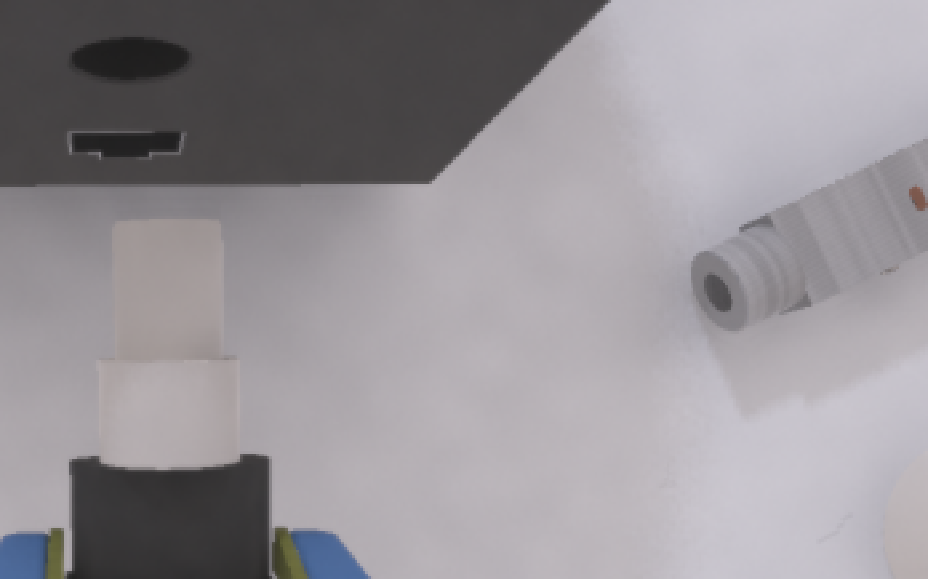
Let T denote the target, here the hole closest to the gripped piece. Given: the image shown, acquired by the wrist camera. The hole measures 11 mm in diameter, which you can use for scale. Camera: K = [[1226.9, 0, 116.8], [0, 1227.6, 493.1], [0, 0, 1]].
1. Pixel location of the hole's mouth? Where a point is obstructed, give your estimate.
(130, 62)
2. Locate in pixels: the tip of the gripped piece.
(166, 222)
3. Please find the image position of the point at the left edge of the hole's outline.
(71, 63)
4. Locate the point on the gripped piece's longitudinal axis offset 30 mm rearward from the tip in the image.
(170, 523)
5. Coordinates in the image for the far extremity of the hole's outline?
(131, 83)
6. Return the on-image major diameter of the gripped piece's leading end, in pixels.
104 px
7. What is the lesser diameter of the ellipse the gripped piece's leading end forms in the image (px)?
7 px
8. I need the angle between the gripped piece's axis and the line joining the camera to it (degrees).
86 deg
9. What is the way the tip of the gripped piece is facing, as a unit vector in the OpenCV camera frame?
[-0.02, -0.99, -0.15]
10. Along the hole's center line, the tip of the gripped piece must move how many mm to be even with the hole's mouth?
13.2 mm
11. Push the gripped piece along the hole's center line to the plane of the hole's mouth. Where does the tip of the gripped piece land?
(165, 89)
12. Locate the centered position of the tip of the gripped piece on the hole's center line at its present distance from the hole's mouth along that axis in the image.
(131, 204)
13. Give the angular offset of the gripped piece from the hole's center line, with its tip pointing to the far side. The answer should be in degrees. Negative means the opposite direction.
-10
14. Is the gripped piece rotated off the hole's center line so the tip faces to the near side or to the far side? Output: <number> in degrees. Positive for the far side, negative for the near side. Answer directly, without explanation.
-10
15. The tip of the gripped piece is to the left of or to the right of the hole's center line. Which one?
right
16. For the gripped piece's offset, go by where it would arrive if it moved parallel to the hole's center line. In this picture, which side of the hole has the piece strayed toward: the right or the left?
It has strayed toward the right.
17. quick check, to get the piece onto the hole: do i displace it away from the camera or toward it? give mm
toward the camera, 7.3 mm
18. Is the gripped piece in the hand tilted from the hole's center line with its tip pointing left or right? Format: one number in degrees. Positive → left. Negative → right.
0
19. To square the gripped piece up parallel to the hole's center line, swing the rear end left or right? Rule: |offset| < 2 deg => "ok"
ok
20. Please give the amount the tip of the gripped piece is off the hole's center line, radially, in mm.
8.0 mm
